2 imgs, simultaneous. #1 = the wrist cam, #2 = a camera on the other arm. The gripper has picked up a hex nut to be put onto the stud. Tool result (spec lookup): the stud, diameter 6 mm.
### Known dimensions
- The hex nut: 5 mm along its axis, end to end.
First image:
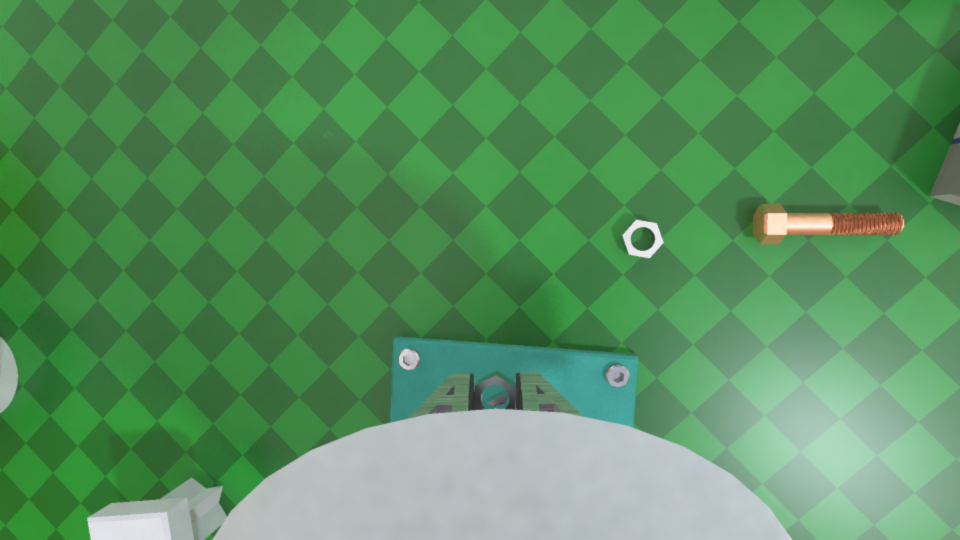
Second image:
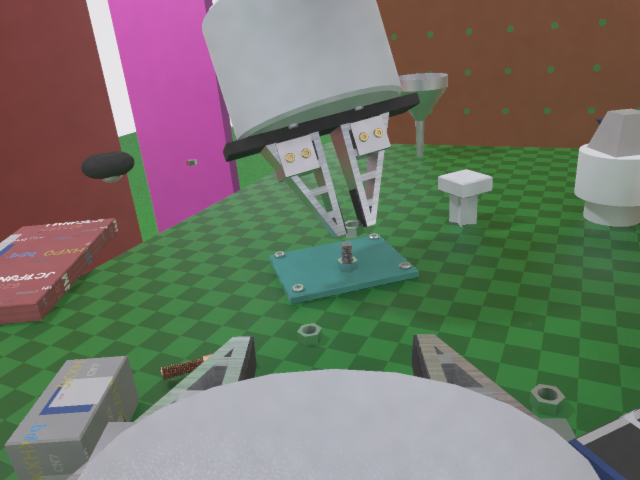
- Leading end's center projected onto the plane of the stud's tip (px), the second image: (354,252)
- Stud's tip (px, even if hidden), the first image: (498,426)
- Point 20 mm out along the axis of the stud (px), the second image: (344,208)
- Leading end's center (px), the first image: (495,392)
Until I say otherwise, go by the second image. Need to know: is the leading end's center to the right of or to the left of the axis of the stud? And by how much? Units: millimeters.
3.9 mm right
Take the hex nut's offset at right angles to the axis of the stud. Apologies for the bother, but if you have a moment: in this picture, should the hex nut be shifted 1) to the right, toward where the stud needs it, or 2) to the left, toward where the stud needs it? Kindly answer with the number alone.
2
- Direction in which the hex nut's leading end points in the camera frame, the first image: [0.06, -0.04, 1.00]
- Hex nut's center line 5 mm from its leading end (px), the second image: (352,224)
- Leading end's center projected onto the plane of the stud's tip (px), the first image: (500,381)
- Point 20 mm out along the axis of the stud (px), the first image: (489,456)
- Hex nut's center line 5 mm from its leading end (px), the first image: (495,398)
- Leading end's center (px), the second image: (353,233)
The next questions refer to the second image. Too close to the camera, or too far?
Too close.
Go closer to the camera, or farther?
Farther.
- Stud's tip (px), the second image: (346,244)
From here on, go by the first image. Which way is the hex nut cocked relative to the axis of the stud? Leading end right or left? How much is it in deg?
3.3 deg left
